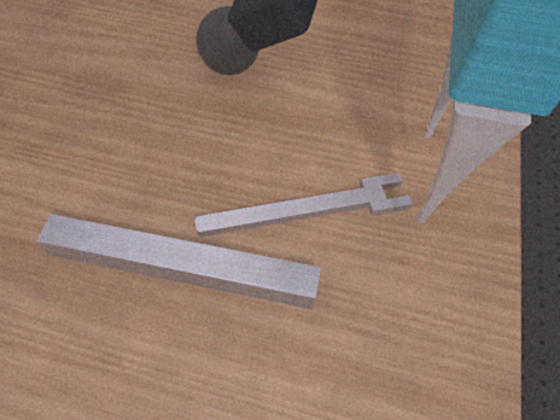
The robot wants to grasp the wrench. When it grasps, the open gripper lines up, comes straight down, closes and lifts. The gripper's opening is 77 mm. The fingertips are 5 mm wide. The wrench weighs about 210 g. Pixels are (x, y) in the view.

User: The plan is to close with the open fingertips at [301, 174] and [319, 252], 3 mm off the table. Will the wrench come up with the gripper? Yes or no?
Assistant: Yes
